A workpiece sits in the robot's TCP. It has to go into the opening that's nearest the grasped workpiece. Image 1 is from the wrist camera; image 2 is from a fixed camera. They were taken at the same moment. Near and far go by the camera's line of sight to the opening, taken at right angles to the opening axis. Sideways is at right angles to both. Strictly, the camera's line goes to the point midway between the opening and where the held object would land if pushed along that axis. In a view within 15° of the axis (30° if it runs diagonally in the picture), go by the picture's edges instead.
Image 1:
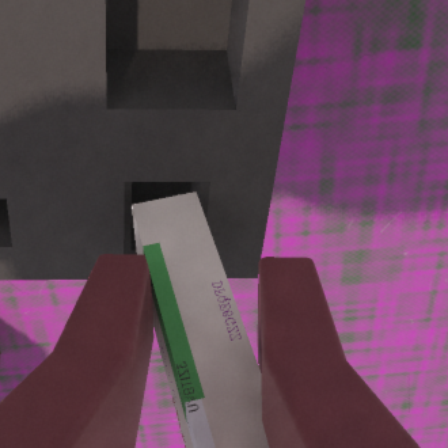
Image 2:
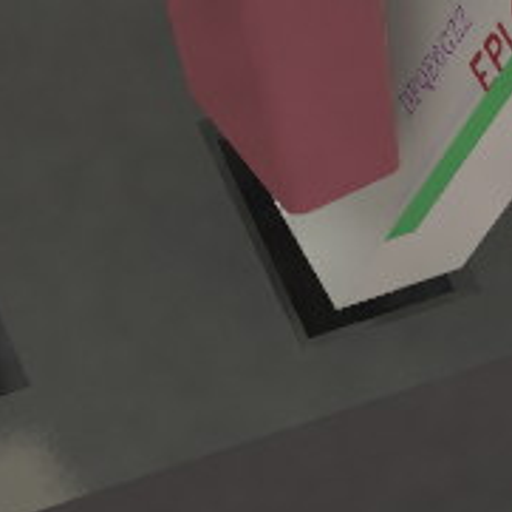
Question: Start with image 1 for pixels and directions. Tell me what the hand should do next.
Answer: Swing the workpiece's back end 10.8 deg left, pivoting on its tip. Twist it 5.1 deg clockwise, as seen from its back end. Then push it straight in.
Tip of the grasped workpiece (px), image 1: (165, 228)
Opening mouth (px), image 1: (165, 223)
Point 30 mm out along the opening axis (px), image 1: (172, 373)
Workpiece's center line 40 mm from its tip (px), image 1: (229, 439)
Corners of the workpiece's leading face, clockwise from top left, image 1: (135, 203), (191, 192), (193, 251), (141, 262)
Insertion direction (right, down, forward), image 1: [-0.05, -0.65, 0.76]
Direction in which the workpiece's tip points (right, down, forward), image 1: [-0.24, -0.64, 0.73]
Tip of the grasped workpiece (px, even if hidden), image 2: (341, 199)
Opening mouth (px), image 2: (337, 206)
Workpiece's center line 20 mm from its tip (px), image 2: (446, 38)
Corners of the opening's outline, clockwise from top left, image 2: (218, 131), (362, 85), (458, 282), (311, 330)
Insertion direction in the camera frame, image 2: [-0.02, 0.35, 0.94]
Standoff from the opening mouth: 1.2 mm
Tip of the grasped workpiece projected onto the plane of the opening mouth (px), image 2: (338, 207)
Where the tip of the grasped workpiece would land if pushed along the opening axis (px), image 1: (165, 223)
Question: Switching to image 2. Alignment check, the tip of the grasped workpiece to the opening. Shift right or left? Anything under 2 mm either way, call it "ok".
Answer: ok
